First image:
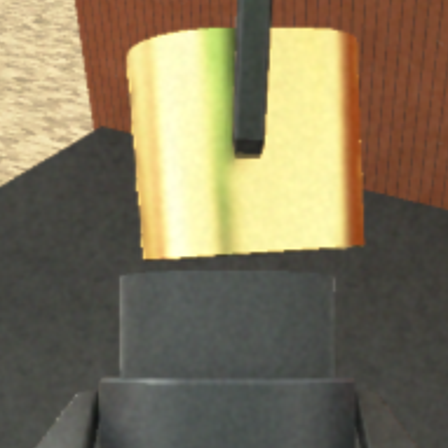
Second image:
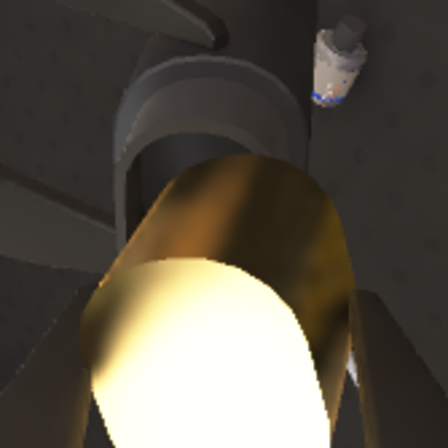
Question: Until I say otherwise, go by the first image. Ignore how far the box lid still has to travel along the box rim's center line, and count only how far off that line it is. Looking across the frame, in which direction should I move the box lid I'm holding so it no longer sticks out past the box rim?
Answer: To the left.
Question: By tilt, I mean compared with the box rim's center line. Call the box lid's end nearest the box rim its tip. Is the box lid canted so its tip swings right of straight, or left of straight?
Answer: Right
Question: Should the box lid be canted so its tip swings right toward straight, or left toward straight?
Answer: Left
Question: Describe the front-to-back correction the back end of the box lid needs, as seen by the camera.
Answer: Leaning away from the camera
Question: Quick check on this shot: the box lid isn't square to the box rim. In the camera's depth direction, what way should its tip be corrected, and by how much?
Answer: Toward the camera, 7°
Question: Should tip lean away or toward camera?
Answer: toward
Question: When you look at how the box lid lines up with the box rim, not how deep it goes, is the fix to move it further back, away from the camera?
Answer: No
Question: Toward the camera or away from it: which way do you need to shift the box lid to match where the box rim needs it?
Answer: Toward
